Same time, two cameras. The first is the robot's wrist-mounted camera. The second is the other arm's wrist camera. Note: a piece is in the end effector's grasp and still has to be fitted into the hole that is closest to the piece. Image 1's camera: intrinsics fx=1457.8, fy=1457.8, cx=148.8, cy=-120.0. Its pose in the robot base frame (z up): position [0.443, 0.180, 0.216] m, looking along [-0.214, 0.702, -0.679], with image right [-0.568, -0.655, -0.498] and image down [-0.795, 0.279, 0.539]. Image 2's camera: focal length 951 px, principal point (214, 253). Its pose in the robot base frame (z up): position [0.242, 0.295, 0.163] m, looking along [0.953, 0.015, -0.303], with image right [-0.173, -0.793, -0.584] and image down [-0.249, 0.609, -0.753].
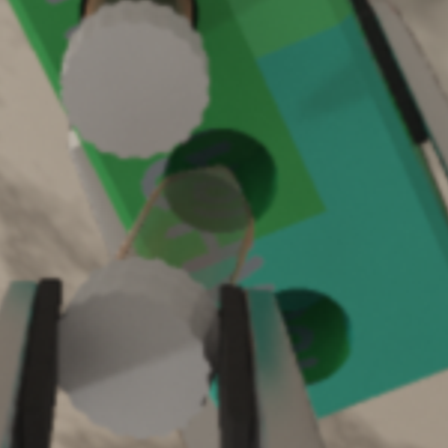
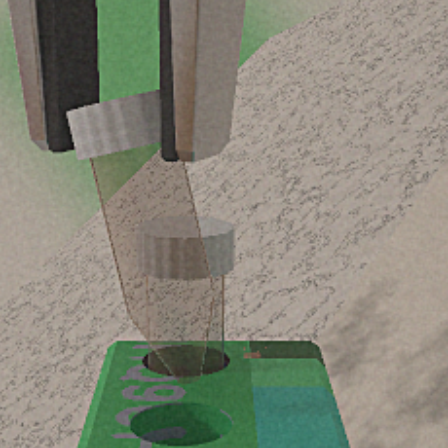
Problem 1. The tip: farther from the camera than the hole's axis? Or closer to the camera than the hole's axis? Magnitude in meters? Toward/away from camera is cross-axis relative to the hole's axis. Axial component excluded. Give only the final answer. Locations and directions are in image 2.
0.0029 m farther
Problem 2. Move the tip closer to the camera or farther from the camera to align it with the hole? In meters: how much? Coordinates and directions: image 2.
0.0029 m closer
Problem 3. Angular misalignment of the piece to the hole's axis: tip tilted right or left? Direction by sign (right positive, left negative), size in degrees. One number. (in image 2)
12.6
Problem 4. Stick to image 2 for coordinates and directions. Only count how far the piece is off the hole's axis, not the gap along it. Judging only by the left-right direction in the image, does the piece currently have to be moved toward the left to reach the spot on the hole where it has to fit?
Yes
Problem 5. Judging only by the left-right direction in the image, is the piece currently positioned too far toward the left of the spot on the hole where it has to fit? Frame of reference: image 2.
No
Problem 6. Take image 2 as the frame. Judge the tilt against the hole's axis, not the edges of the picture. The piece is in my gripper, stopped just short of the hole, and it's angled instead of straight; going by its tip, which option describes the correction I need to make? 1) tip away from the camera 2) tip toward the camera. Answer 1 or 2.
1
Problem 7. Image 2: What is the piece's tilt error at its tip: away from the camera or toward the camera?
The tip is off by 7.0° toward the camera.
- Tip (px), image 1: (221, 178)
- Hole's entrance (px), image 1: (220, 181)
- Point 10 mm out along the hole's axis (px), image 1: (223, 219)
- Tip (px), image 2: (189, 380)
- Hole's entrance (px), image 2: (181, 423)
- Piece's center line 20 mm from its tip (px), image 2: (158, 247)
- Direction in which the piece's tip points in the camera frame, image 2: [0.22, 0.97, 0.14]
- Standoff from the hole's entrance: 0.0053 m
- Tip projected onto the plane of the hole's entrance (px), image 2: (190, 414)
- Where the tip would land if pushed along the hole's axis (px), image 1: (219, 158)
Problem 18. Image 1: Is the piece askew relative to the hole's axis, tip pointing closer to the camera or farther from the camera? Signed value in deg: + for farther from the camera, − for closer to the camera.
1.7
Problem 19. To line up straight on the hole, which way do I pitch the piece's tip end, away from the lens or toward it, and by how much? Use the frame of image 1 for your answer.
Toward the lens, 1.7°
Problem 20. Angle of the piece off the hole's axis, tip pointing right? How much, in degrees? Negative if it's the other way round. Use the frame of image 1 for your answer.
14.3
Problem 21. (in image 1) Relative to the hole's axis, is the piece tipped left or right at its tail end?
Left
